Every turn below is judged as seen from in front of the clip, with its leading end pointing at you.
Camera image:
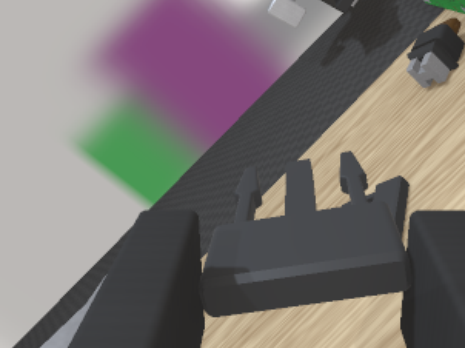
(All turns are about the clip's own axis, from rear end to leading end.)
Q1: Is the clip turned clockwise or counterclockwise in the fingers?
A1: clockwise
